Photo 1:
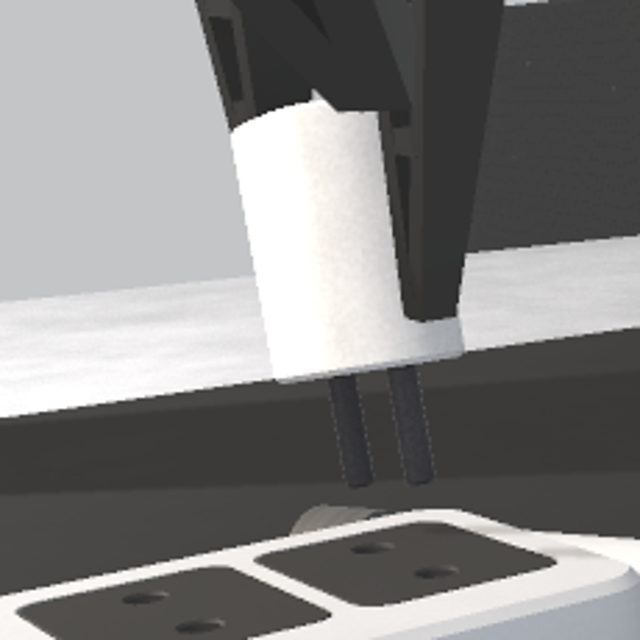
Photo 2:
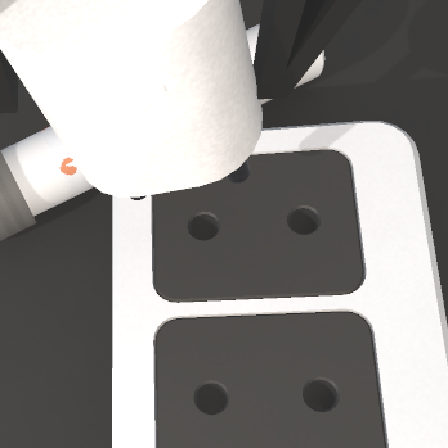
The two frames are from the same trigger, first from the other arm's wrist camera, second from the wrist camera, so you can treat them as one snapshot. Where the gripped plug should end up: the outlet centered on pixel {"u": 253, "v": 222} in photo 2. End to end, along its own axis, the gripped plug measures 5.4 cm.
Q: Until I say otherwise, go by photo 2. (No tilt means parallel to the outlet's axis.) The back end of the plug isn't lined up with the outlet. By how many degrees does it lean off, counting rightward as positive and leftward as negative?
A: -10°
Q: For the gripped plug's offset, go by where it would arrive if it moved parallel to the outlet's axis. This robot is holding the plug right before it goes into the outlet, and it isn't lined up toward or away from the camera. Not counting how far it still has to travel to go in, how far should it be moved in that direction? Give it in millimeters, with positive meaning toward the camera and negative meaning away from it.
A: +4.6 mm
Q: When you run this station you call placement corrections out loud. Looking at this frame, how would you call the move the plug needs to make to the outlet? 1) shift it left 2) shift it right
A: 2
